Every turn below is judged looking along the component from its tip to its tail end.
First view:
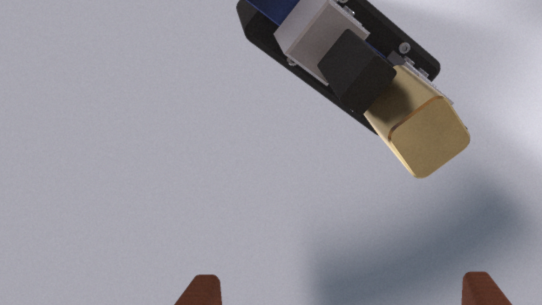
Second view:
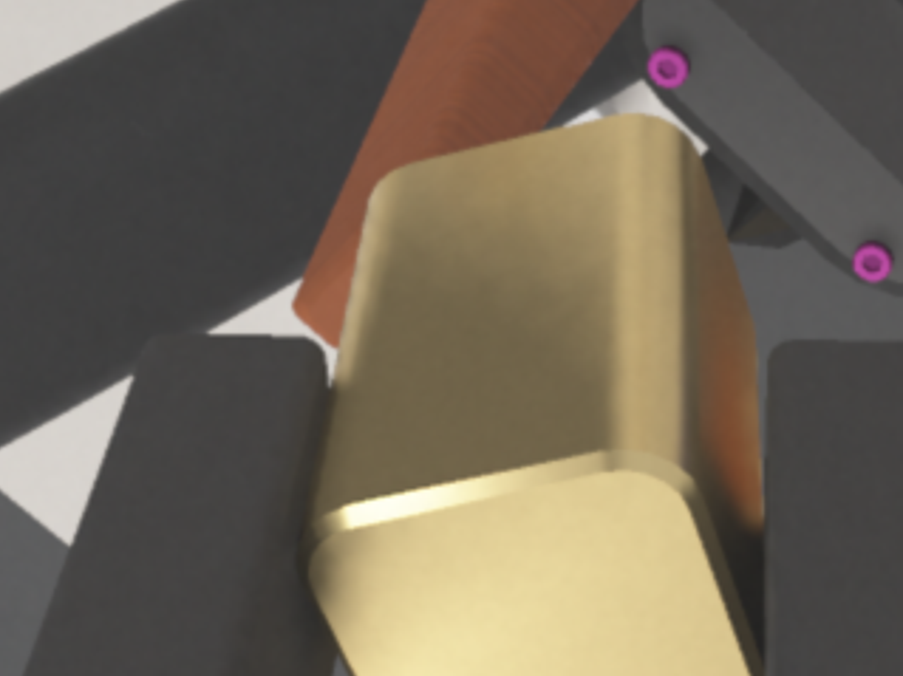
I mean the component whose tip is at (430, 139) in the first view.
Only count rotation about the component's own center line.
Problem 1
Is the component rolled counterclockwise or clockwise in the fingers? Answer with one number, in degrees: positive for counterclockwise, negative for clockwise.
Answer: -15
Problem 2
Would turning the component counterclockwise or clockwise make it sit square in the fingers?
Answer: counterclockwise
